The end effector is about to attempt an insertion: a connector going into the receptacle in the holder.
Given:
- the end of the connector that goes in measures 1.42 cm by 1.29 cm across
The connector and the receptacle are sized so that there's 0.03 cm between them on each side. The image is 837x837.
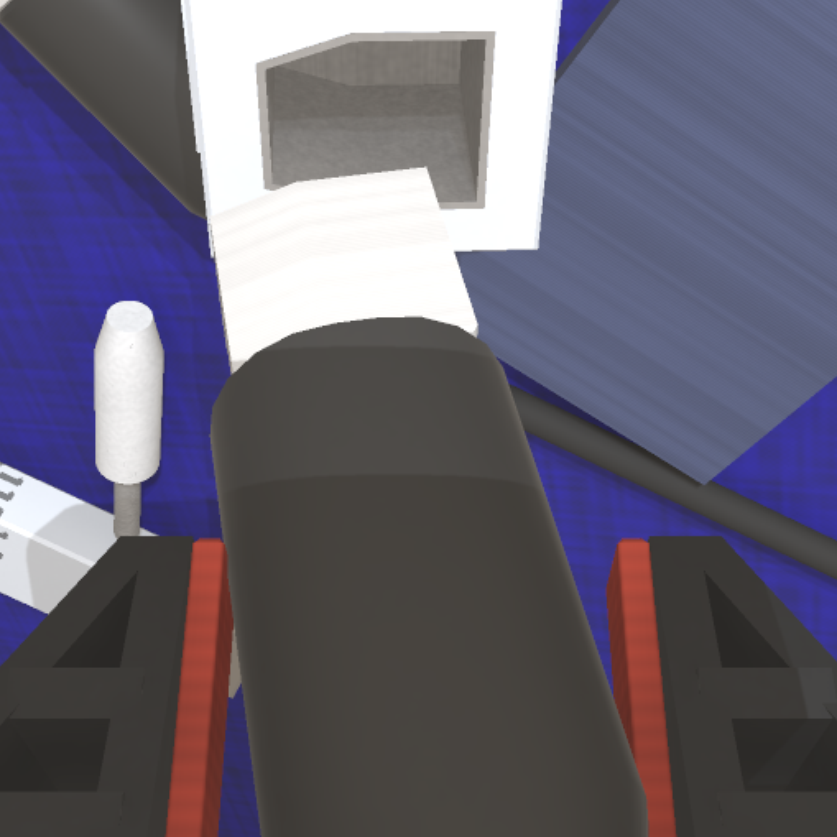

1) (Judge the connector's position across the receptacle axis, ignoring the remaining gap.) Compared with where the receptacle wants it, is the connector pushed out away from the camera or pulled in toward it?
Pushed out
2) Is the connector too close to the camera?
No.
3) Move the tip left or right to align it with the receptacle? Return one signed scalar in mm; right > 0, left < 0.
4.1
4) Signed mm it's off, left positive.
4.1 mm
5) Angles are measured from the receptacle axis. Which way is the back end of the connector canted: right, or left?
It's canted right.
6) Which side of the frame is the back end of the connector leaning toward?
Right
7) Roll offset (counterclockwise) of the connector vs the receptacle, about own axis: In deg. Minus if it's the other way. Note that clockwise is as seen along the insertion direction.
1
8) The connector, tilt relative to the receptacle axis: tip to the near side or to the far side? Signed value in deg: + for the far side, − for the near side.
-1
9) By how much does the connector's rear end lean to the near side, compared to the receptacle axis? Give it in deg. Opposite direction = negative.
-1
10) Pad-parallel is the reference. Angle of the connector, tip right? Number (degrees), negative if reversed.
-11
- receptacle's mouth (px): (375, 126)
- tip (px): (321, 254)
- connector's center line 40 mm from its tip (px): (440, 775)
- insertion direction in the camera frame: [-0.06, -0.70, 0.71]
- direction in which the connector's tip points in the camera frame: [-0.19, -0.70, 0.68]
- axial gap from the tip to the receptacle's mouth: 8.6 mm
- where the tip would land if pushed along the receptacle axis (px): (320, 178)
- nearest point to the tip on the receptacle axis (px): (380, 200)
